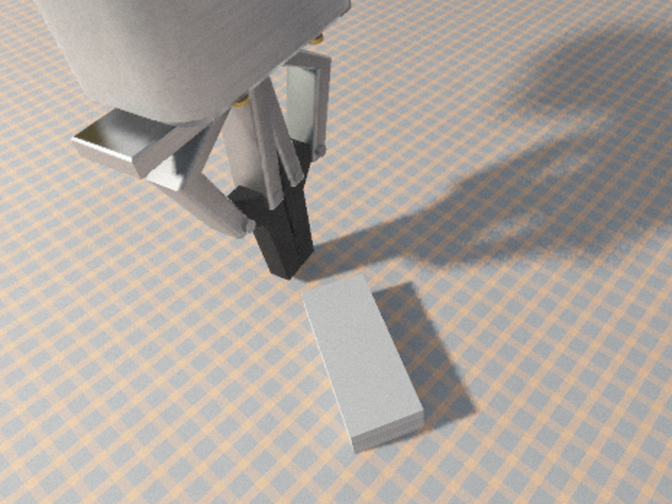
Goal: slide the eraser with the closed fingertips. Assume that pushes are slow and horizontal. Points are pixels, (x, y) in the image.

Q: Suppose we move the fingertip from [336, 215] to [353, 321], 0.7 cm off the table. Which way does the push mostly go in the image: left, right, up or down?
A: down

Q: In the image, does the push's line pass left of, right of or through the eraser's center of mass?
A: Through it

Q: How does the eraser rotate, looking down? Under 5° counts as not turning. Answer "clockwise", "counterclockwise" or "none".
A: none
